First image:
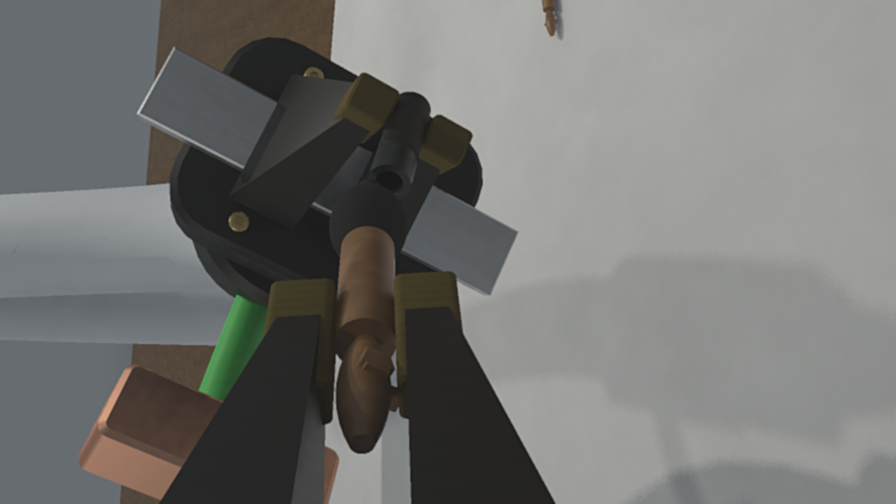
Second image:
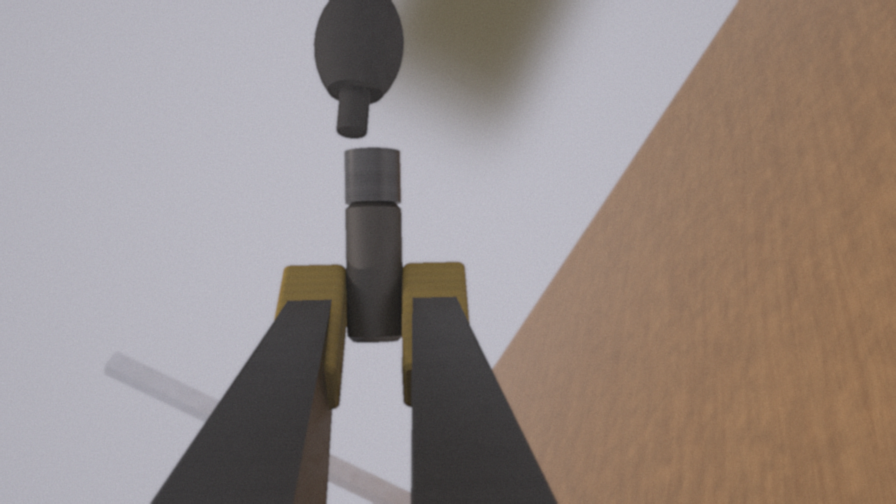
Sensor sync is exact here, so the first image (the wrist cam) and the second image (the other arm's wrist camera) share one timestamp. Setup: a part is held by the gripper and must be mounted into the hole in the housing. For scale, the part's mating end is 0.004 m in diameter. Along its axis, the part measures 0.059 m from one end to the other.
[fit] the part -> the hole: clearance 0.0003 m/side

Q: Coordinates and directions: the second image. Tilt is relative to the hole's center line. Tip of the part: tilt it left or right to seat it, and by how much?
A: Right by 5°
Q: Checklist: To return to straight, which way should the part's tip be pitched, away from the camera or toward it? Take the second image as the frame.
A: The tip should be pitched 14° away from the camera.
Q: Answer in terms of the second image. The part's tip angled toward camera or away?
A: toward
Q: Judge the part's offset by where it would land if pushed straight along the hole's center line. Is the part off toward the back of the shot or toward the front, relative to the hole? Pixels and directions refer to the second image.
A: Toward the front
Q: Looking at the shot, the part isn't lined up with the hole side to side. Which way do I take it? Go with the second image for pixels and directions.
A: Right
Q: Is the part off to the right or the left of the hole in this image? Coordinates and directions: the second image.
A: The left
